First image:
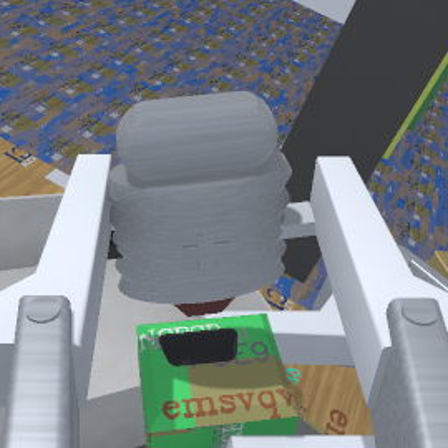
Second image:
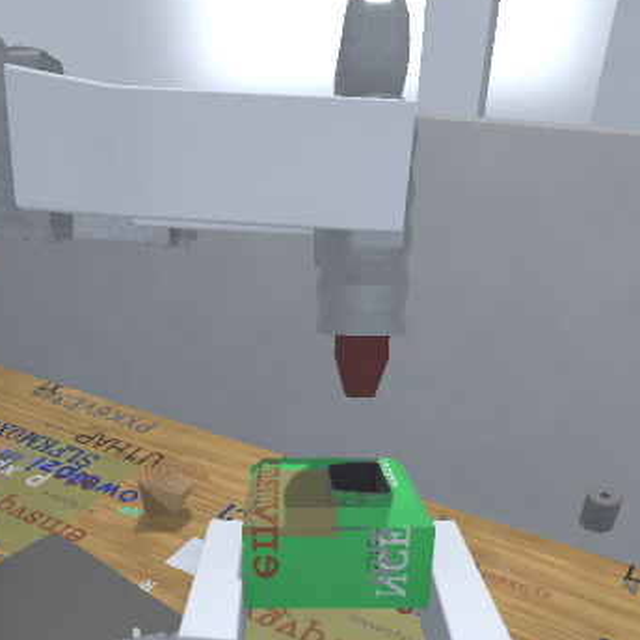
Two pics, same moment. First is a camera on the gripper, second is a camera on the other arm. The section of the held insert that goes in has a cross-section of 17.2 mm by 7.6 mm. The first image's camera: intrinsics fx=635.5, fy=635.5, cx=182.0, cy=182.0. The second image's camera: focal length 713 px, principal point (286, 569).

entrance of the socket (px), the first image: (200, 347)
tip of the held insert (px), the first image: (203, 307)
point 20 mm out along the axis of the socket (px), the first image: (204, 287)
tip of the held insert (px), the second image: (358, 394)
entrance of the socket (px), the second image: (357, 476)
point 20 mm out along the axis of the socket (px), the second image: (361, 357)
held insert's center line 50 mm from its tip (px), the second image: (369, 33)
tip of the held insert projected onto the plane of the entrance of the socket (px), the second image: (354, 476)
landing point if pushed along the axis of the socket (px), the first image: (200, 348)
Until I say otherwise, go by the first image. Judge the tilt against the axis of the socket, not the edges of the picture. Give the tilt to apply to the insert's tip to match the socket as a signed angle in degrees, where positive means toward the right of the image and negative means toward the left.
-4°
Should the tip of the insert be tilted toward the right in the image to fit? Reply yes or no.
no
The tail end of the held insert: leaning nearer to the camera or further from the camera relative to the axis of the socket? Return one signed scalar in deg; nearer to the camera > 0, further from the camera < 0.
1
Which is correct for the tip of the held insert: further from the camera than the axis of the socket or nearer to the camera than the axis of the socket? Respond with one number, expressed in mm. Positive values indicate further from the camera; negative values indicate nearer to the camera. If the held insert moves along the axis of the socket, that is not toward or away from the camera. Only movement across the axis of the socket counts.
-0.3
